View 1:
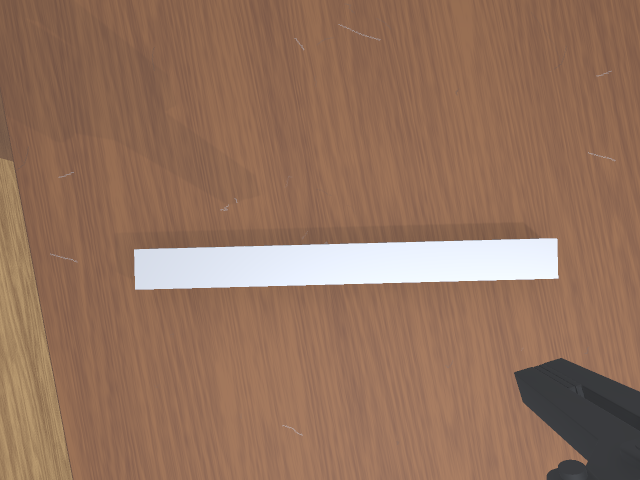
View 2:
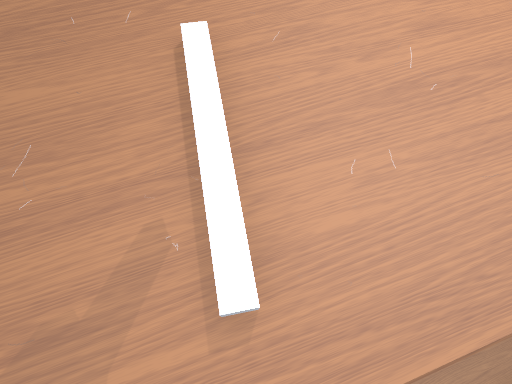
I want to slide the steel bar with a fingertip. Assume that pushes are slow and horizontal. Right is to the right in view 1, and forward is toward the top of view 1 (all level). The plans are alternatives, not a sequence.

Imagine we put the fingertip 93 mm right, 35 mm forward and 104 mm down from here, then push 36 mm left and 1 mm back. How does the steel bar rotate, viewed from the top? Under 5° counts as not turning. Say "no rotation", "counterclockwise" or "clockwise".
no rotation

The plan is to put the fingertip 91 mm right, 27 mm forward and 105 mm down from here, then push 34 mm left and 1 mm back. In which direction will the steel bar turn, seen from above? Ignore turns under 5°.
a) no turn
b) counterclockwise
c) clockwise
a

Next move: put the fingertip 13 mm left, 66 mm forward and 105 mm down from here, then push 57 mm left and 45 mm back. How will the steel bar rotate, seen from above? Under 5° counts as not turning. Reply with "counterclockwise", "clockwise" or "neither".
neither
